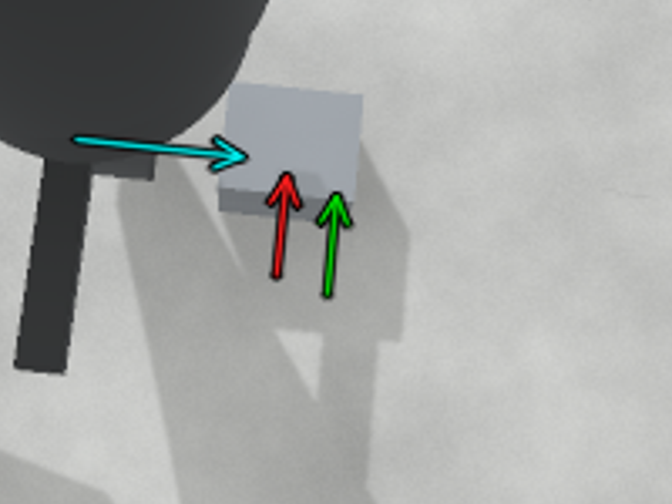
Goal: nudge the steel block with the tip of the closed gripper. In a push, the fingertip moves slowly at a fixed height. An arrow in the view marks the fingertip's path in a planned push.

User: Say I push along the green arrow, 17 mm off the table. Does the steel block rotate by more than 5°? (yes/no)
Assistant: yes
